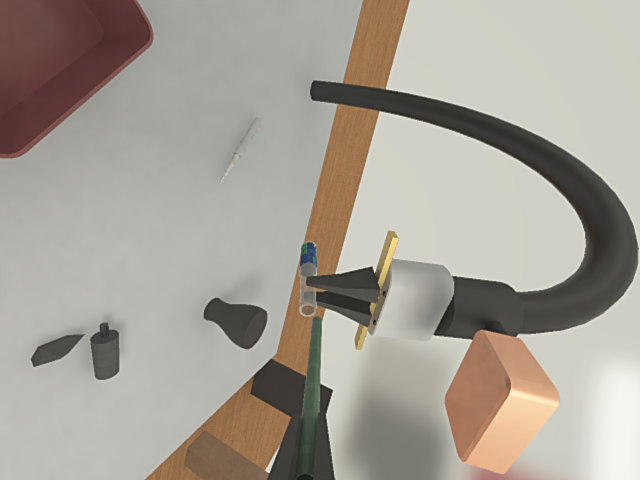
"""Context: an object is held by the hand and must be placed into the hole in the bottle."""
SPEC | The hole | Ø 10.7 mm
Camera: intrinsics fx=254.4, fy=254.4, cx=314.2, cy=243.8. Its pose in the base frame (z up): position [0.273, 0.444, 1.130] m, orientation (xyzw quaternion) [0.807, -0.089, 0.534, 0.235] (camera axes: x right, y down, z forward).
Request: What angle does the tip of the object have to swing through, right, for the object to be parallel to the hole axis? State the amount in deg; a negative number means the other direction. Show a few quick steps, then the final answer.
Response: Tip at (317, 320)
50 mm back along its center line: (314, 361)
If it were straight, that would be at (319, 380)
The difference has a component of 4.6 px left
At about 1.64 px/mm, that's 4.6 / 1.64 = 2.8 mm
Its rear end leans asin(2.8 / 50) = 3° that way, so its tip points right
=> -3

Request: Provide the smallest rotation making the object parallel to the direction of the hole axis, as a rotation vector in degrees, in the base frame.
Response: [7, 5, 15]

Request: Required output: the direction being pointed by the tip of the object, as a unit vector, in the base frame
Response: [0.90, -0.29, -0.33]

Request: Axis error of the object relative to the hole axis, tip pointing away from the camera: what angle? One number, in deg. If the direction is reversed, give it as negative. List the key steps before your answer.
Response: Tip at (317, 320)
50 mm back along its center line: (314, 361)
If it were straight, that would be at (319, 380)
The difference has a component of 15.5 px closer to the camera
At about 1.05 px/mm, that's 15.5 / 1.05 = 14.8 mm
Its rear end leans asin(14.8 / 50) = 17° that way, so its tip points farther from the camera
=> 17

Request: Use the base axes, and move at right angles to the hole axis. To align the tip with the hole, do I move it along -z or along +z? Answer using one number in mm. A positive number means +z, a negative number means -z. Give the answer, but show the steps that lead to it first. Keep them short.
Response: Move right ≈ -7.6 mm, along [0.43, 0.11, 0.90]
Move farther from the camera ≈ -0.1 mm, along [0.05, -0.99, 0.10]
z: -7.6 × 0.9 + -0.1 × 0.1 = -6.8 mm
=> -6.8

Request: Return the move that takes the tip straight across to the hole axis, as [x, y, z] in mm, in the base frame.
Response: [-3.3, -0.7, -6.9]

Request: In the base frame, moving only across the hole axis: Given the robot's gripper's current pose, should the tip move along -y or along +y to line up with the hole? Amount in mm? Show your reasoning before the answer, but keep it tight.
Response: Move right ≈ -7.6 mm, along [0.43, 0.11, 0.90]
Move farther from the camera ≈ -0.1 mm, along [0.05, -0.99, 0.10]
y: -7.6 × 0.11 + -0.1 × -0.99 = -0.7 mm
=> 0.7 mm -y

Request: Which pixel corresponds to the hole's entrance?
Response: (307, 310)

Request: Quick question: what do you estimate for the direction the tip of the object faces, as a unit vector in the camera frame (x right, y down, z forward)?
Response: [0.04, -0.20, 0.98]

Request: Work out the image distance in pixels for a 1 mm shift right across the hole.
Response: 1.2

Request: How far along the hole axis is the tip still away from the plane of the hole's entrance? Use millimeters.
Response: 11.8 mm

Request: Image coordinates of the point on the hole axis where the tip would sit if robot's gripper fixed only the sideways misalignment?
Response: (307, 320)

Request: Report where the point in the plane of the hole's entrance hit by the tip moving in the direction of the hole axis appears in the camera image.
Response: (316, 310)
